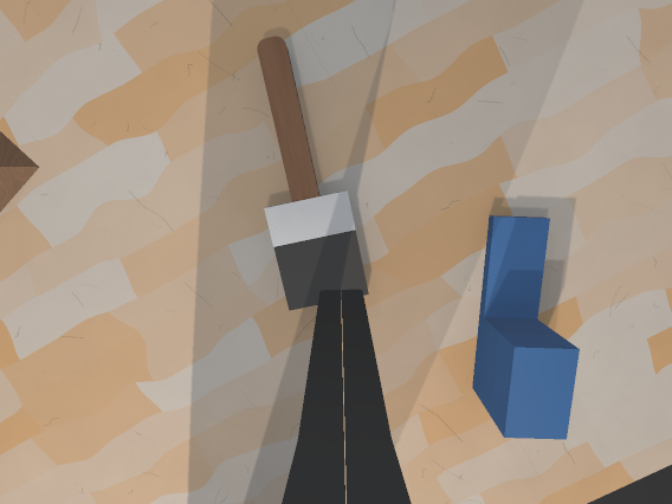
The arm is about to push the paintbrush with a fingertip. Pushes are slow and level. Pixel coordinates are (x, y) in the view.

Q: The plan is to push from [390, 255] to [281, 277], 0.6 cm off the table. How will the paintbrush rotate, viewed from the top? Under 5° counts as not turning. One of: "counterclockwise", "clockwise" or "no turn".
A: clockwise
